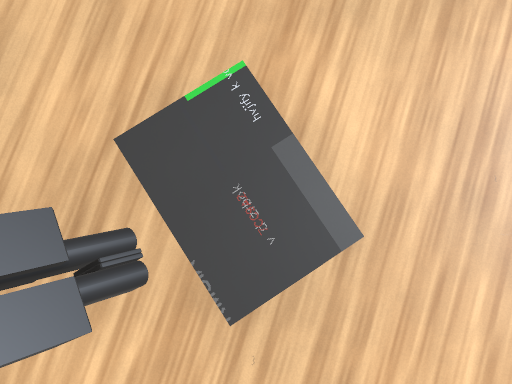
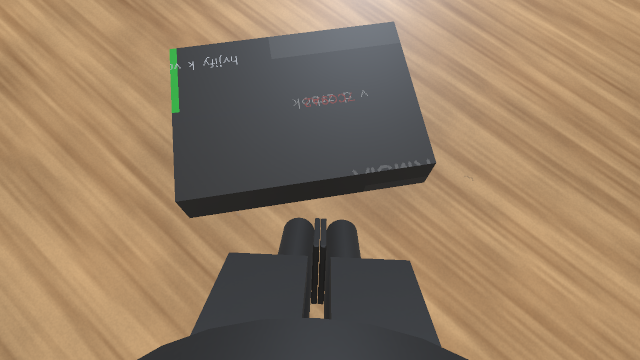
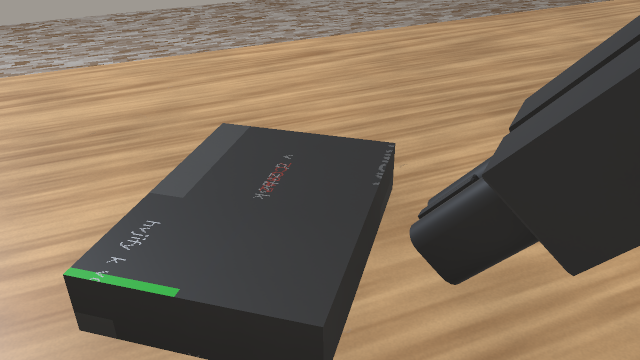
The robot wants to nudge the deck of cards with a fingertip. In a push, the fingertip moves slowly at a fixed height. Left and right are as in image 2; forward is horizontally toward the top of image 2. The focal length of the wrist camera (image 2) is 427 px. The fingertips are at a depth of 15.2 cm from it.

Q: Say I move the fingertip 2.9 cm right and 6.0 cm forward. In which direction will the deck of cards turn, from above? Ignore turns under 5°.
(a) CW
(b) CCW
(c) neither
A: b

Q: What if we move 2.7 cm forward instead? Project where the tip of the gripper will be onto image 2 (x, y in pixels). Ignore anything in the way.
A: (319, 173)

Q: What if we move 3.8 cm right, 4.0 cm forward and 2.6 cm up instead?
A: (432, 108)
